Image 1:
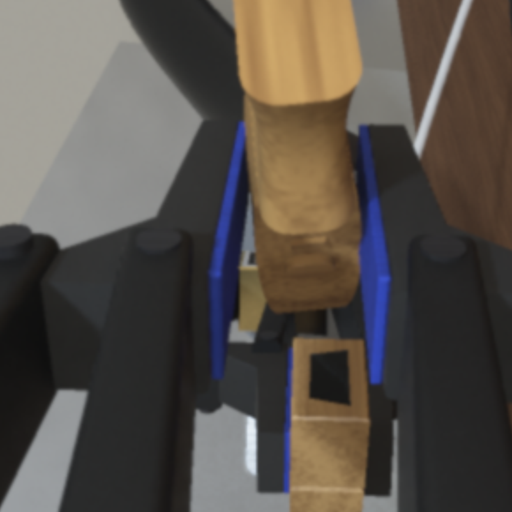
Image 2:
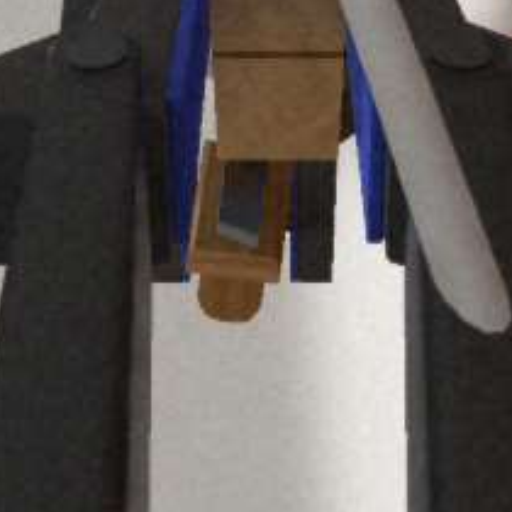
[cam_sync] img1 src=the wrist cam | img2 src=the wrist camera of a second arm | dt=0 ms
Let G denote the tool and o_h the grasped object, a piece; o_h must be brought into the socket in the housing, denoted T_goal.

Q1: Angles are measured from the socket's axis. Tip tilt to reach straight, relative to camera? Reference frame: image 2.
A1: 29° away from the camera.
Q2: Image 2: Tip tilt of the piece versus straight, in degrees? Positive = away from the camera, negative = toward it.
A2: -29°
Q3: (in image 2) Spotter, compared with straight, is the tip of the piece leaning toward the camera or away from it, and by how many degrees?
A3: Toward the camera, 29°
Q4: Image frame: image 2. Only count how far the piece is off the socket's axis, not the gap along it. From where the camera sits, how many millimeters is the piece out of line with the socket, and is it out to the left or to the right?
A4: 4.3 mm, to the left
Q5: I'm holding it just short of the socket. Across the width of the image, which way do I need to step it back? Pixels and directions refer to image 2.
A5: To the right.
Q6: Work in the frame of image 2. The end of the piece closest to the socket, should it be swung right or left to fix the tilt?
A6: It should be swung left.
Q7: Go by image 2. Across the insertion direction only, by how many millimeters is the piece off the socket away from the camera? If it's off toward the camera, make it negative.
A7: -4.2 mm
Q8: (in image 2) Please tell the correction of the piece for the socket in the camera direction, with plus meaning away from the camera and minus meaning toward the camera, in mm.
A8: +4.2 mm
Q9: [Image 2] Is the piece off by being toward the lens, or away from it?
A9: Toward the lens, 4.2 mm.
